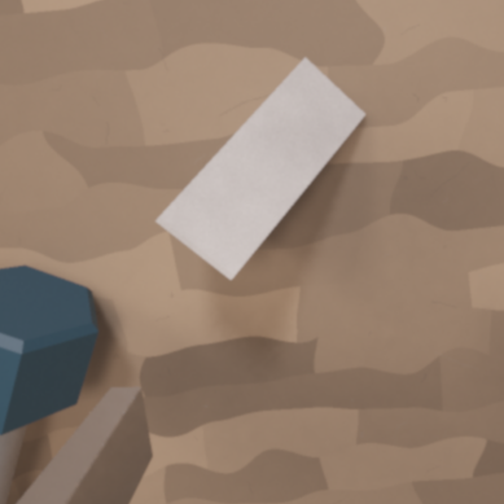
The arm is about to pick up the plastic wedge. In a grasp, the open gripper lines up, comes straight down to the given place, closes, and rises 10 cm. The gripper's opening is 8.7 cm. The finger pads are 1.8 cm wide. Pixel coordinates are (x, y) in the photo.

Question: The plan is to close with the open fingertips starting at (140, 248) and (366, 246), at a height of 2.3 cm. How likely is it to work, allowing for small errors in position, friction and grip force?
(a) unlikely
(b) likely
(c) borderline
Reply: a
